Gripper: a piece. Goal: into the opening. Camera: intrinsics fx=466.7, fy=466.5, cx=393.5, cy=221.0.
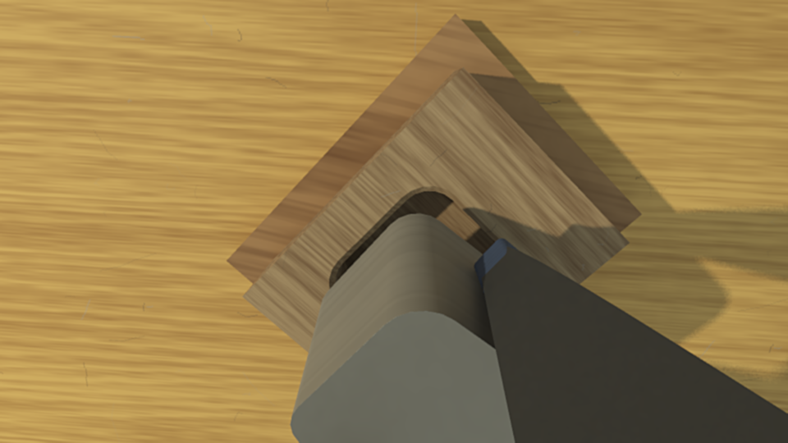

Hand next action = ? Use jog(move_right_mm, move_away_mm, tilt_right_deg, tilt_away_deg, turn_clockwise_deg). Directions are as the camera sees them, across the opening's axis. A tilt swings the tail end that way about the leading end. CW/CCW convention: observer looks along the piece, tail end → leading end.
jog(2.5, -0.6, -1, -11, 4)
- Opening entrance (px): [429, 285]
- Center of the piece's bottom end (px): [421, 304]
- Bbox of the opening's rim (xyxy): [321, 178, 539, 379]
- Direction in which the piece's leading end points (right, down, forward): [0.02, -0.45, 0.89]
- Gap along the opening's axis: 12 mm
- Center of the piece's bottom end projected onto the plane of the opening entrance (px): [421, 287]
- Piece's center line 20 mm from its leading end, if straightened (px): [422, 341]
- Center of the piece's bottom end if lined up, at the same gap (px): [430, 302]
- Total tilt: 11 degrees
